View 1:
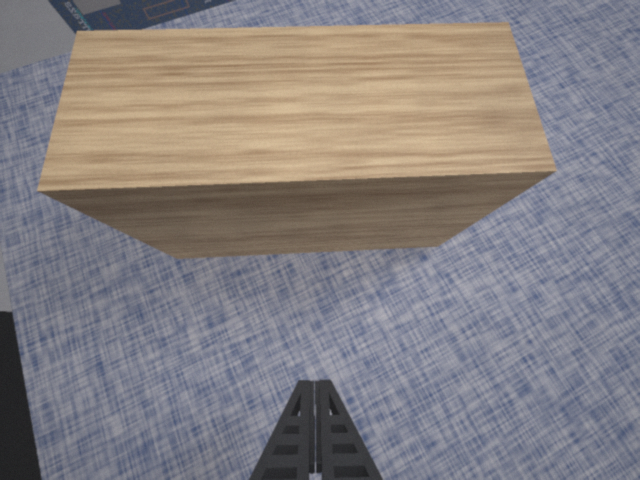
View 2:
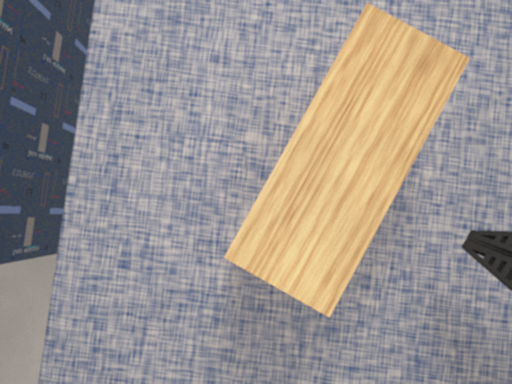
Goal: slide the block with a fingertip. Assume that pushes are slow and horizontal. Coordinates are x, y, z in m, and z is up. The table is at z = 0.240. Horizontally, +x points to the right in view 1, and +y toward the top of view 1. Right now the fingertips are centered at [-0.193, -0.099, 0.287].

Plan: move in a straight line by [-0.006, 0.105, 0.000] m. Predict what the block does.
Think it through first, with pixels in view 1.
The push goes from [314, 384] to [303, 138].
In view 1, it goes mostly up.
The center of mass is at [305, 167].
The push's line passes through the center of mass.
Pushing up, through the center of mass, slides it with almost no turn.
Answer: It slides along with almost no turn.
